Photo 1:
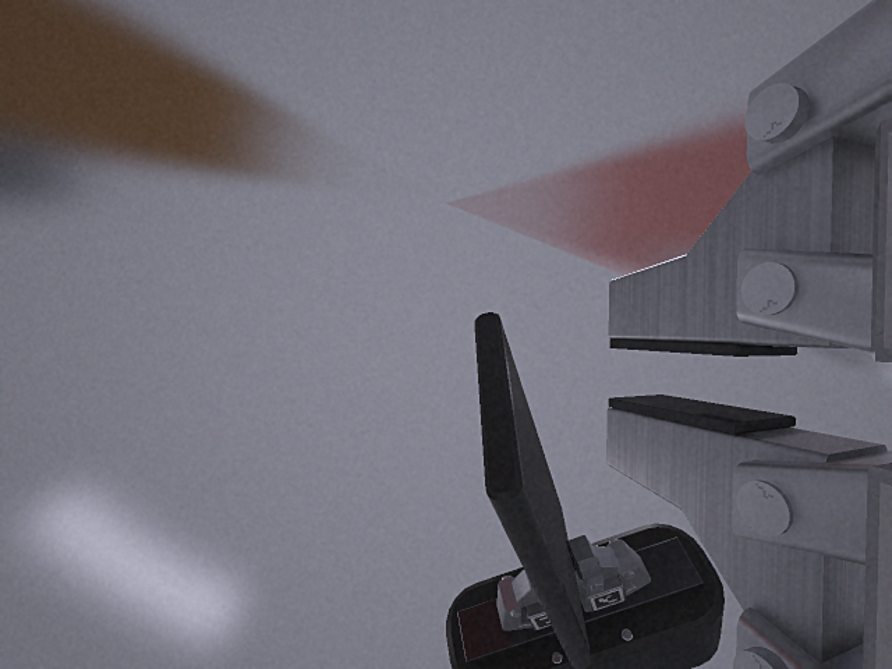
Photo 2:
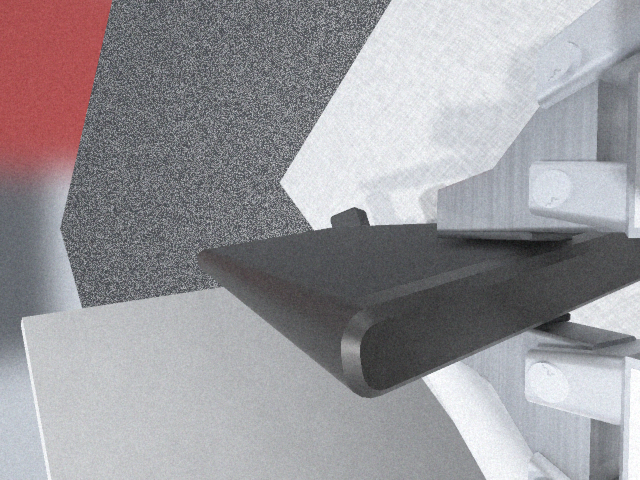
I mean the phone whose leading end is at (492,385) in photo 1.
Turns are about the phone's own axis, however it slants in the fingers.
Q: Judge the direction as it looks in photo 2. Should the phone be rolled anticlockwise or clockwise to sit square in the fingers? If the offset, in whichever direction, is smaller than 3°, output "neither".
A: Clockwise
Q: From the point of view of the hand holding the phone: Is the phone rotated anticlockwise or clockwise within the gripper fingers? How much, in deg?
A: Anticlockwise, 10°
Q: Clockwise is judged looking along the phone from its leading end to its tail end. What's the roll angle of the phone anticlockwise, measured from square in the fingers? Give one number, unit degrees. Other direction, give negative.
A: -10
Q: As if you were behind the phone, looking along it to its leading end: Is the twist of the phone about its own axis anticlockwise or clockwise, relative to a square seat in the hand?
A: Anticlockwise
